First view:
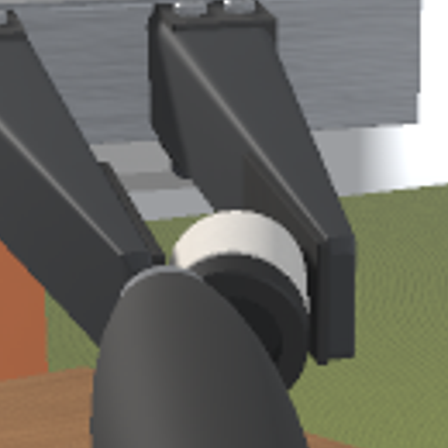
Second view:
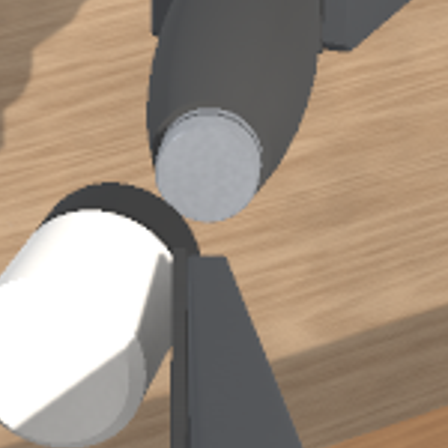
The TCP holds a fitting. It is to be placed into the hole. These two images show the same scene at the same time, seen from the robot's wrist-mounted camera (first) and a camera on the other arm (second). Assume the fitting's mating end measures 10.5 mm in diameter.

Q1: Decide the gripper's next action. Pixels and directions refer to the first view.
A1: Tilt the fitting's rear end 6.9 degrees to the left, pivoting on its tip. Move the fitting 7.6 mm to the right and 5.8 mm away from the viewer. Then slide it straight in.

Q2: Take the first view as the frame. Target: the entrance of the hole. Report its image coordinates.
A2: [233, 344]

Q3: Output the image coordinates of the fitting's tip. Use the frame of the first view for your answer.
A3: [166, 311]

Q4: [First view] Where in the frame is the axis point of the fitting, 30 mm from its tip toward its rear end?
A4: [189, 416]

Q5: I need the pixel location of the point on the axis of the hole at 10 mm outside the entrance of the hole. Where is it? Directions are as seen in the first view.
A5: [231, 376]

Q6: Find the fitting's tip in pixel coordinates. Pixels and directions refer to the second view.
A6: [205, 176]

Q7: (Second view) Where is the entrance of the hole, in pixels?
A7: [120, 260]

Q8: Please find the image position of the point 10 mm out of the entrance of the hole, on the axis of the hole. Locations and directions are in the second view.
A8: [145, 221]

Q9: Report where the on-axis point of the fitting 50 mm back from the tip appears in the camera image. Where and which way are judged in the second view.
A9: [244, 27]

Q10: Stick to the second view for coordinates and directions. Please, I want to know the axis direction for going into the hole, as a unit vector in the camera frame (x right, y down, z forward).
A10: [-0.23, 0.40, -0.89]

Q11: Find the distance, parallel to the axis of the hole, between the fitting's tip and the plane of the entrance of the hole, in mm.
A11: 7.6 mm

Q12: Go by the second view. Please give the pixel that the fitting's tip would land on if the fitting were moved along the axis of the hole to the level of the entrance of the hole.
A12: [188, 204]

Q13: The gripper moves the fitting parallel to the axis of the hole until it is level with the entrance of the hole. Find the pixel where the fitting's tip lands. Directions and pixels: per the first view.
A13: [169, 287]

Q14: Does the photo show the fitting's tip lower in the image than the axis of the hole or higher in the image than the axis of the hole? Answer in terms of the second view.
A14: higher
